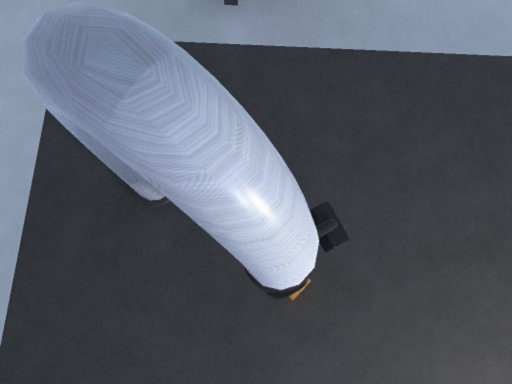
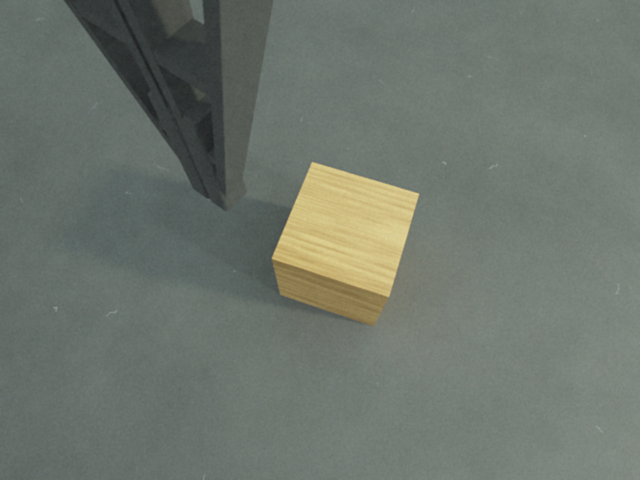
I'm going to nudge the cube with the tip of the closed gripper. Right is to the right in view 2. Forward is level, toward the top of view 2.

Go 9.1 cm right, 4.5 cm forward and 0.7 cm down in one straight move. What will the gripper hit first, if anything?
Nothing
